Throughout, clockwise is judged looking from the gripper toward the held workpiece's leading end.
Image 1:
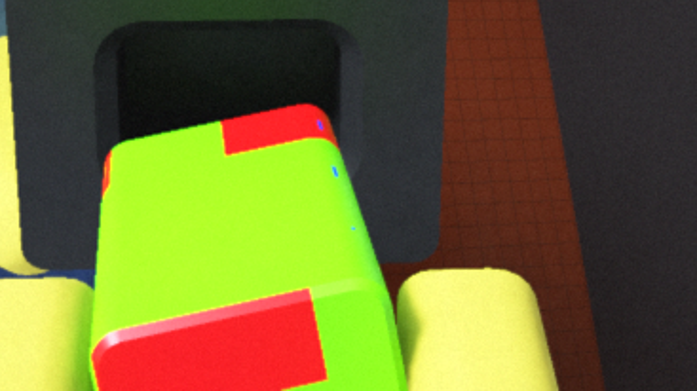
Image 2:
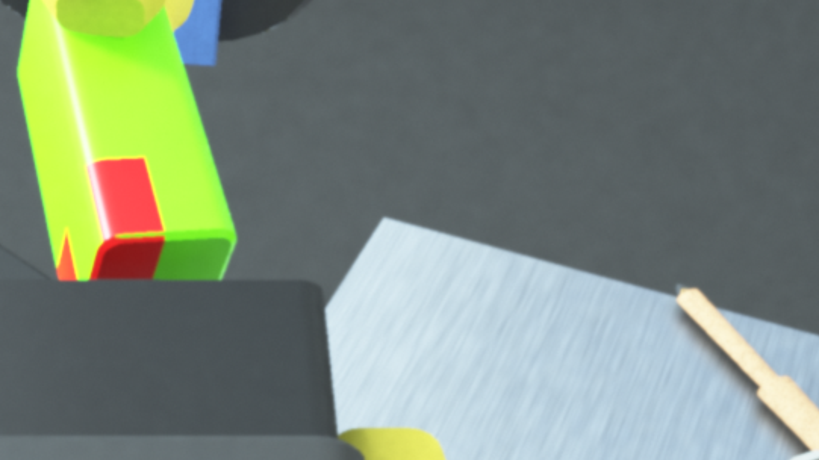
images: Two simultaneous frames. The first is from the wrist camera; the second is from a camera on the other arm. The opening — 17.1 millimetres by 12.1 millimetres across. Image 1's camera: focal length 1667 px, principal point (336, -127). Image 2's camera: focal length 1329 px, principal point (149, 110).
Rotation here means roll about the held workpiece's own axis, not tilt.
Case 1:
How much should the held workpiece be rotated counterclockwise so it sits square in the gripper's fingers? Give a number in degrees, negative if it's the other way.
-10.5

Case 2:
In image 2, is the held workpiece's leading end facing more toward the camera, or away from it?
toward
